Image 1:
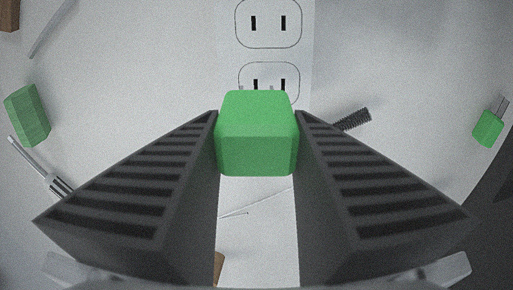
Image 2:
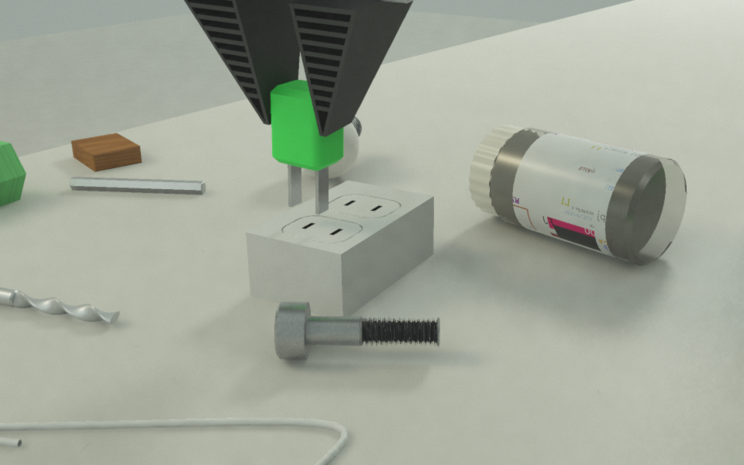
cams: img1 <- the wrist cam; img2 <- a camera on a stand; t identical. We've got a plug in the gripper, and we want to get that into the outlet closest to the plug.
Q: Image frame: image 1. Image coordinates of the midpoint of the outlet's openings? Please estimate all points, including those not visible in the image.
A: (269, 85)
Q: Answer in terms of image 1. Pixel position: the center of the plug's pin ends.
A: (256, 91)
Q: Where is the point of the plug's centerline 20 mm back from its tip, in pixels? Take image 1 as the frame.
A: (256, 112)
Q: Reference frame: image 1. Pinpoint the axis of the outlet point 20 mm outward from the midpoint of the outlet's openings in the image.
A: (270, 103)
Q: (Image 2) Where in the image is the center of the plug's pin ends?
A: (308, 208)
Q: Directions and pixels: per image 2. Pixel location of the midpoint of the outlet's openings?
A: (322, 228)
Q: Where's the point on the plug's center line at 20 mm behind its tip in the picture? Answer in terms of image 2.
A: (308, 158)
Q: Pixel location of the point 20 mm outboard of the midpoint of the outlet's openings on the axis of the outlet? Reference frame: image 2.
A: (320, 178)
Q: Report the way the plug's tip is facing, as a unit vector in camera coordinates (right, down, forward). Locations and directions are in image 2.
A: [-0.02, 0.92, 0.38]
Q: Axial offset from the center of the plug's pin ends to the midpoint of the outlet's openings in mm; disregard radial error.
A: 7.1 mm
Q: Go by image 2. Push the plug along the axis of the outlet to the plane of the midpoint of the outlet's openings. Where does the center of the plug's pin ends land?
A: (309, 226)
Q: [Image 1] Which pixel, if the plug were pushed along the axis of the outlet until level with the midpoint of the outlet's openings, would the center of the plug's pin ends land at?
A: (257, 85)
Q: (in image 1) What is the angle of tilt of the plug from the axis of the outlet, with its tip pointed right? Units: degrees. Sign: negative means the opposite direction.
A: -2
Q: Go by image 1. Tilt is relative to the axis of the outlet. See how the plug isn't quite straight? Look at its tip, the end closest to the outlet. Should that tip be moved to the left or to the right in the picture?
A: Right
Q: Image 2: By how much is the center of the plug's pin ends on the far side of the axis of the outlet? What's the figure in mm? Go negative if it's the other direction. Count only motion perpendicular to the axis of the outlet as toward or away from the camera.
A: 3.2
